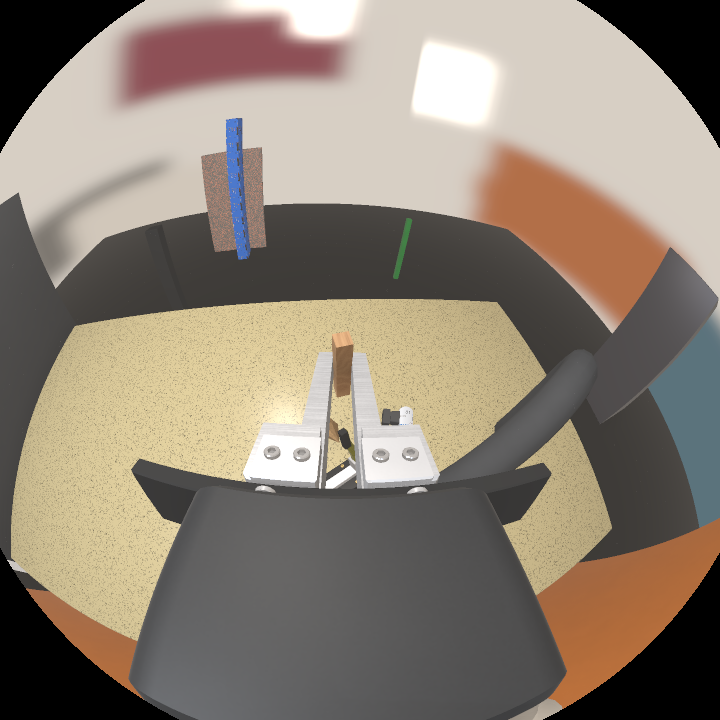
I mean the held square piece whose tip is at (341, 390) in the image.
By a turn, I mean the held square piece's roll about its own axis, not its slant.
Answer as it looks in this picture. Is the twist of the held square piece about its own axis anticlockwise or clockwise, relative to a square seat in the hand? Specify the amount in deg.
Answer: 16° anticlockwise
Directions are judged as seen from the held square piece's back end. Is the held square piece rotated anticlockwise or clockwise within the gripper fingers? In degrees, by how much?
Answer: 16° anticlockwise
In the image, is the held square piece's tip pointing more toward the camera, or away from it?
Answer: away
